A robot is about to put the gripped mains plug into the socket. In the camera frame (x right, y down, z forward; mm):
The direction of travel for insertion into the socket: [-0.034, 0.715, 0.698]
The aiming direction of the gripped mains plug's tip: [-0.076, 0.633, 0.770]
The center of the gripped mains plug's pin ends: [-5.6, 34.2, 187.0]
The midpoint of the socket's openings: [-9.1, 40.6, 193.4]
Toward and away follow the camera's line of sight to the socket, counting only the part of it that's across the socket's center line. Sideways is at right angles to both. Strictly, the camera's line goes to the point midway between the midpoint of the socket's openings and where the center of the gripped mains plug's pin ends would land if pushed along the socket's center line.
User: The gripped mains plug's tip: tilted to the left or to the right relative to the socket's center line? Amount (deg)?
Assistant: 2 degrees left
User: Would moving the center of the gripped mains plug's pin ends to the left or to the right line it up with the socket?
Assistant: Left
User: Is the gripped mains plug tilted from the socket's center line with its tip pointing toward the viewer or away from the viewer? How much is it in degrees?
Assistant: 6 degrees away
